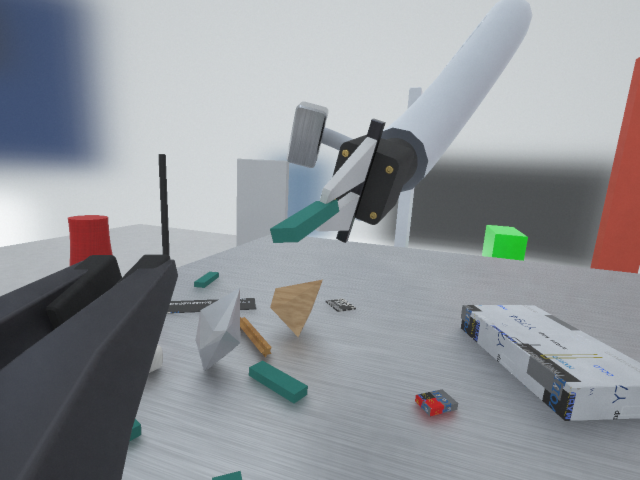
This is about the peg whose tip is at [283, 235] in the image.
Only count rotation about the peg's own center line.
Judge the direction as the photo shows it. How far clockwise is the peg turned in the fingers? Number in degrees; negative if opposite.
-27.0
